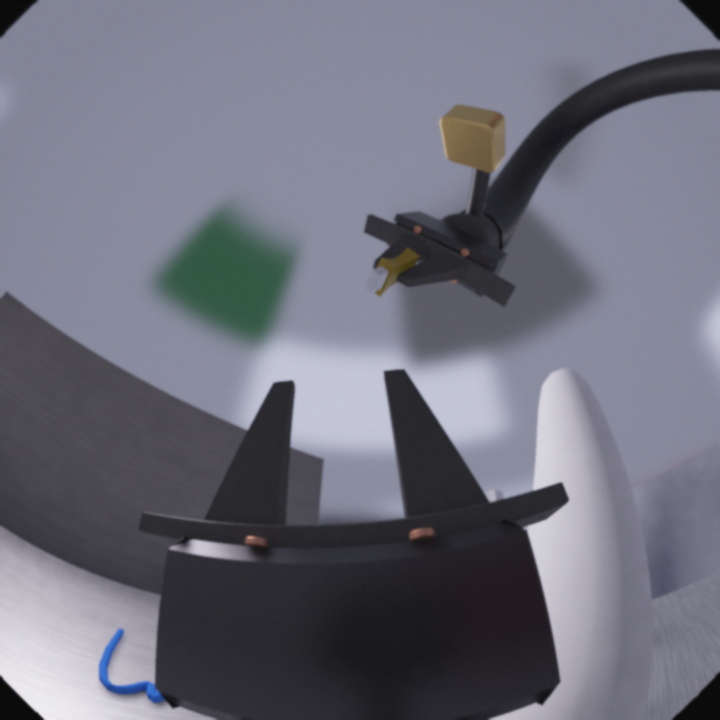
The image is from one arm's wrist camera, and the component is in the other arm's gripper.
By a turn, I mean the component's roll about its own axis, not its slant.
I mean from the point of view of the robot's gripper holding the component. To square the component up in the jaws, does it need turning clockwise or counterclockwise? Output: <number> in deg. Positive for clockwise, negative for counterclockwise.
10
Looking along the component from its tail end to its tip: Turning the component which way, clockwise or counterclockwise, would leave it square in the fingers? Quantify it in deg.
10° clockwise
